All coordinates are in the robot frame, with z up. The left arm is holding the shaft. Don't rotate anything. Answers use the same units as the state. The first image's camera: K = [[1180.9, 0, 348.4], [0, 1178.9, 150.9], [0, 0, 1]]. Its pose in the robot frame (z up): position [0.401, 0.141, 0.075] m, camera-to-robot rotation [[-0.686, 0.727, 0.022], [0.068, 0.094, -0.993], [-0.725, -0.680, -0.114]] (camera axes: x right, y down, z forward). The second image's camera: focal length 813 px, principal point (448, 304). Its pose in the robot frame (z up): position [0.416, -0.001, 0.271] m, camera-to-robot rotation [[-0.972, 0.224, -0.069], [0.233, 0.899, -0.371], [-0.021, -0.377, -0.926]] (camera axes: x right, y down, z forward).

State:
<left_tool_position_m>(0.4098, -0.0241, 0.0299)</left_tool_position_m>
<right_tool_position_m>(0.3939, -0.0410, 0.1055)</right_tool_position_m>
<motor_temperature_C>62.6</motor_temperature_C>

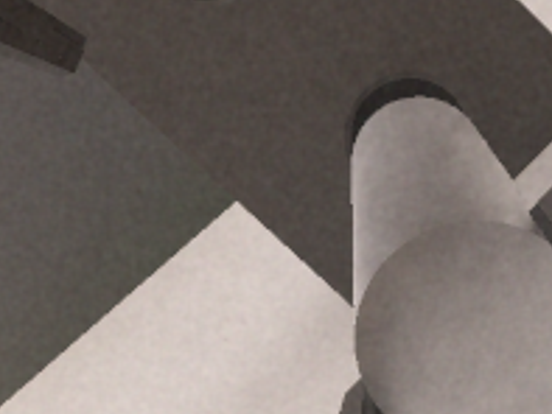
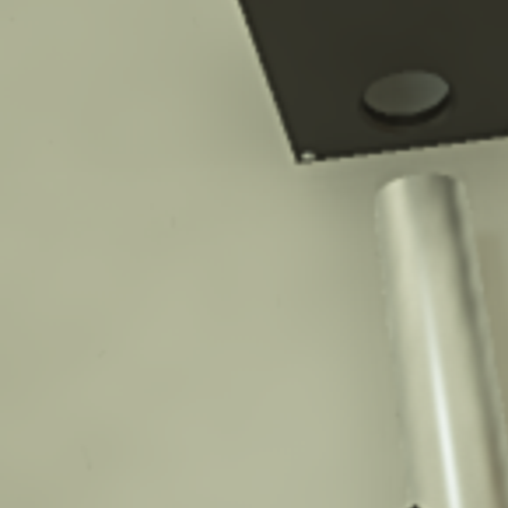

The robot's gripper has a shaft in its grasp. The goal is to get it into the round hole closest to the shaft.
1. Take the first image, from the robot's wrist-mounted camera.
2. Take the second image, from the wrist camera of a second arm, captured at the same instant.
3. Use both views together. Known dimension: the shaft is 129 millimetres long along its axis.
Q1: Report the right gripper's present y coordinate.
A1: -0.0410 m
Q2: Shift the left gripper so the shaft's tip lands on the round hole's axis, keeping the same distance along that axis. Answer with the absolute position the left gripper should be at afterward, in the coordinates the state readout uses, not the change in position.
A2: (0.4098, -0.0241, 0.0299)
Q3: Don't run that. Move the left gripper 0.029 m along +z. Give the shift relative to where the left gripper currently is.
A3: (0.0000, 0.0000, 0.0290)
